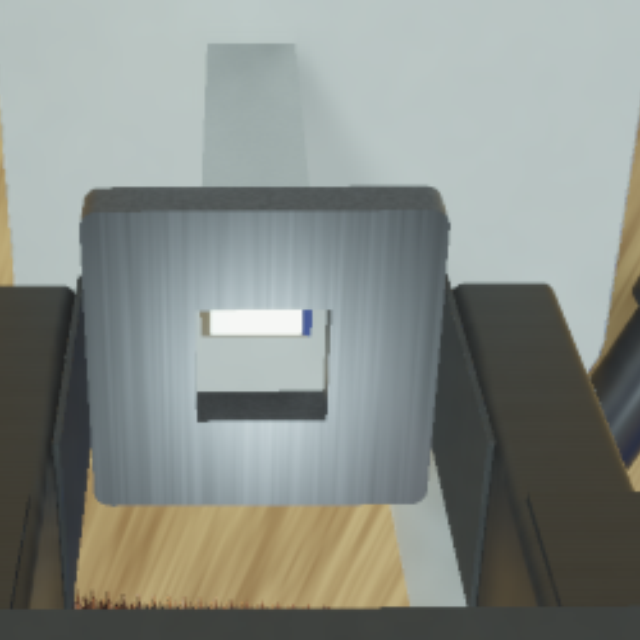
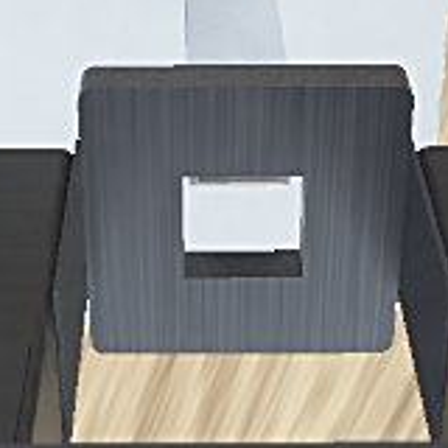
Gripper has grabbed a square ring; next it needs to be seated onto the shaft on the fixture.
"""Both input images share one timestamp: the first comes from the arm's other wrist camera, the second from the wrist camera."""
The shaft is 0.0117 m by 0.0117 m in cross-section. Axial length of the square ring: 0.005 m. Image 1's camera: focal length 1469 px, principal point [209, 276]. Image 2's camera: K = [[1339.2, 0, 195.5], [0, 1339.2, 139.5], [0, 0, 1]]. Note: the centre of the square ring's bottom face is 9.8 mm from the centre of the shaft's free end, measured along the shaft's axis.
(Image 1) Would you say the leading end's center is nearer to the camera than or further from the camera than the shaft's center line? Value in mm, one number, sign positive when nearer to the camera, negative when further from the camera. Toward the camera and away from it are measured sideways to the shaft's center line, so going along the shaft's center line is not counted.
1.2
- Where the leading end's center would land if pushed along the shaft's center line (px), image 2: [238, 155]
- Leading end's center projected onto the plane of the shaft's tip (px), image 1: [259, 285]
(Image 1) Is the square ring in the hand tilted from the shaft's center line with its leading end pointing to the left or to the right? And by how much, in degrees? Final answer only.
1 degree left
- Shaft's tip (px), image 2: [240, 146]
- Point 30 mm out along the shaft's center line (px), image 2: [255, 305]
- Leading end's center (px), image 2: [242, 201]
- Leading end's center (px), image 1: [260, 337]
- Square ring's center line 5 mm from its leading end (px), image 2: [243, 227]
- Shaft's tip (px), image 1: [256, 295]
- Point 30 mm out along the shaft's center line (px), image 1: [261, 478]
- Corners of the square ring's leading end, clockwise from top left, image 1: [82, 186], [443, 184], [419, 472], [98, 474]
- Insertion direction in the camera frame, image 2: [-0.02, -0.49, 0.87]
